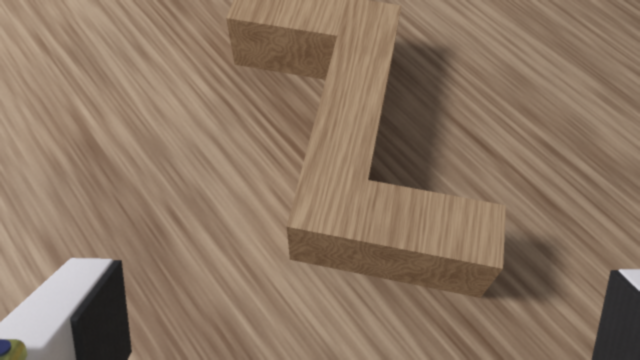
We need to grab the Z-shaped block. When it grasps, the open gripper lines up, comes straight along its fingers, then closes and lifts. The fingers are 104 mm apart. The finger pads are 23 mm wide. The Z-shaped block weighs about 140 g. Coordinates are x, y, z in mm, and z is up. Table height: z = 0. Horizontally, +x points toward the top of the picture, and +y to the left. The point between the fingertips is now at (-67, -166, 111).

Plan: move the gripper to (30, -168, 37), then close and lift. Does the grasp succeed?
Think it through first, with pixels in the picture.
Open fingertips: (222, 138) and (468, 143)
Their height above the table: 37 mm
Way in: clear.
The fingers overlap it by 8 mm from their tips.
Width at the pads: 29 mm
Once gripped, the pads press on it about 15° from head-on.
Weight: about 140 g
Center of mass: (349, 124)
The pads can hold that.
Answer: Yes.

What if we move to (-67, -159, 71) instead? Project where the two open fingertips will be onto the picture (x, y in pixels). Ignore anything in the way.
(143, 351) and (511, 359)

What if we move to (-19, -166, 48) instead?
(201, 233) and (488, 239)
